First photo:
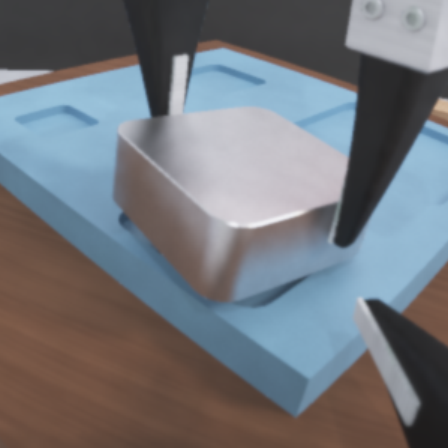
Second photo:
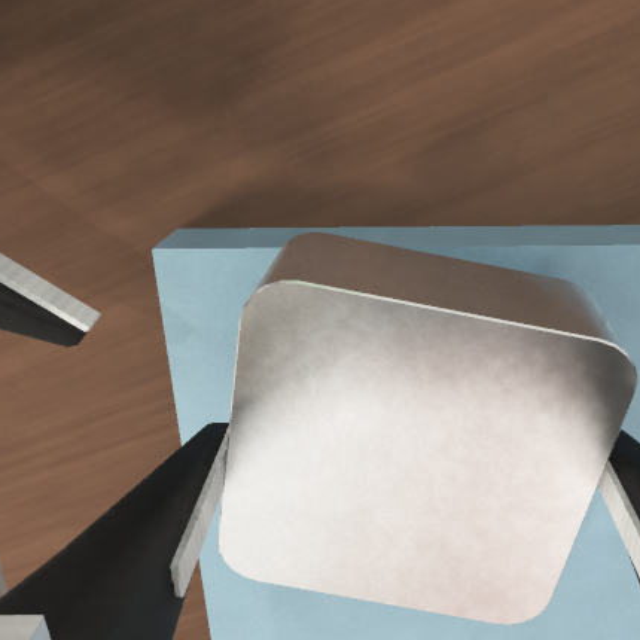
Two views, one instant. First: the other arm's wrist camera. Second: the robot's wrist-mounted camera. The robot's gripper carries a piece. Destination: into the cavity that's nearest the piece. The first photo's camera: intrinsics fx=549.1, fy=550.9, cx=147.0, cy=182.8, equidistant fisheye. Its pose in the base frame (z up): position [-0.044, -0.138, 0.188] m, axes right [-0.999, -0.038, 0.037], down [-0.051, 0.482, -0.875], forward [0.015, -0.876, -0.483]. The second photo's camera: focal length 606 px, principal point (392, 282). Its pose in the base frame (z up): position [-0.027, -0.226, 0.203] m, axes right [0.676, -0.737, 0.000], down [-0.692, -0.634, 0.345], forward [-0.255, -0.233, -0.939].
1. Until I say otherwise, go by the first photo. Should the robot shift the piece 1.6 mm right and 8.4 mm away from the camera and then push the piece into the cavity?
Not yet. Tilt the piece's tail end 4° left, pivoting on its leading end. Roll it 11° counterclockwise, as seen from its tail end. Then make that move, and push it straight in.
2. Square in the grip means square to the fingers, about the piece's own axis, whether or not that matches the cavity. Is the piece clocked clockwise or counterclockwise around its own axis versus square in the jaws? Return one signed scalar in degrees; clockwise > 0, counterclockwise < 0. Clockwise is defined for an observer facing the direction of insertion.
11
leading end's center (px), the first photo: (235, 220)
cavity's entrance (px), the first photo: (240, 226)
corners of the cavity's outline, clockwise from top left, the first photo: (107, 217), (232, 165), (365, 233), (251, 317)
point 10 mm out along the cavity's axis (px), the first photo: (244, 197)
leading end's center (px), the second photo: (412, 395)
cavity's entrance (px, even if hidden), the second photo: (430, 411)
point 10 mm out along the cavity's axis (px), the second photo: (433, 441)
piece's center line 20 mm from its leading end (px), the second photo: (410, 468)
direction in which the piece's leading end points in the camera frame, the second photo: [0.05, -0.39, 0.92]
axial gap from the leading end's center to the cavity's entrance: 6.9 mm
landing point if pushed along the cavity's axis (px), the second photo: (411, 377)
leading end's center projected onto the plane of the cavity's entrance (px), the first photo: (232, 240)
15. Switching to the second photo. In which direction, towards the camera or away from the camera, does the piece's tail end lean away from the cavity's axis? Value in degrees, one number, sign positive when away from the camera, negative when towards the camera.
2
